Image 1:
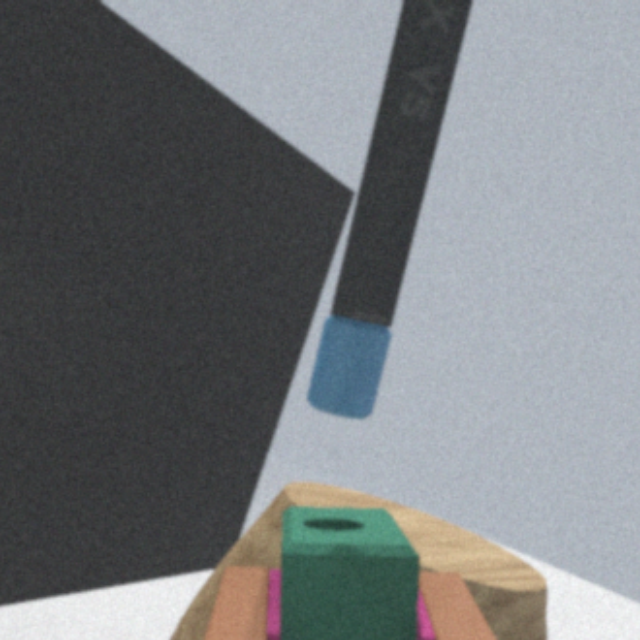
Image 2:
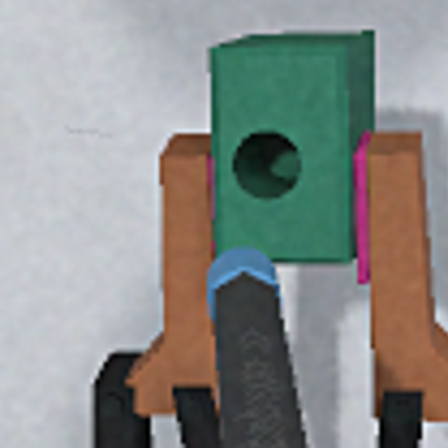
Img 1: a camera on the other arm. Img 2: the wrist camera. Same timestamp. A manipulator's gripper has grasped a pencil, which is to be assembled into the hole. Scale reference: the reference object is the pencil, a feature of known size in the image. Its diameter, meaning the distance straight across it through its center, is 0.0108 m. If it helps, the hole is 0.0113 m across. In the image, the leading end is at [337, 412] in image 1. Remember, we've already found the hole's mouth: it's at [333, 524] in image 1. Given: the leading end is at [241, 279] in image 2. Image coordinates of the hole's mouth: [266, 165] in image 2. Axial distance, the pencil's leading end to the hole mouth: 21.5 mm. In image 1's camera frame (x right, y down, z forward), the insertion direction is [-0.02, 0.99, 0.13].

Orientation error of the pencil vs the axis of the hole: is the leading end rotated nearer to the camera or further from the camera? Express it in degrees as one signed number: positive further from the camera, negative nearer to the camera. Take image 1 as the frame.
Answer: 4

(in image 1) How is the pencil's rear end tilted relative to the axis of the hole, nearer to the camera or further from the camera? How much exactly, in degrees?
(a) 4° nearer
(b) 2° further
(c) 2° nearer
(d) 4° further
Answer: a

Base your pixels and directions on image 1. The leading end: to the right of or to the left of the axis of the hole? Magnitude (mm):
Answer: 0 mm

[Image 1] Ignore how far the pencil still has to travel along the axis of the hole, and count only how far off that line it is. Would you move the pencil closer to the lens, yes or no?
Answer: No

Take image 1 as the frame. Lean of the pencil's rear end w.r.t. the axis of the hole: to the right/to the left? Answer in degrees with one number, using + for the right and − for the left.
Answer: 12
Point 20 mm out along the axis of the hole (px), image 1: [336, 414]
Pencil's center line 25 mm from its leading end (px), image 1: [375, 254]
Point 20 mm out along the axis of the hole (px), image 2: [246, 180]
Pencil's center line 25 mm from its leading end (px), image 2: [247, 326]
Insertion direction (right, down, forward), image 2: [0.23, -0.24, 0.94]
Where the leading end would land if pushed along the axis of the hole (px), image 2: [263, 256]
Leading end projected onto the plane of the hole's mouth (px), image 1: [333, 542]
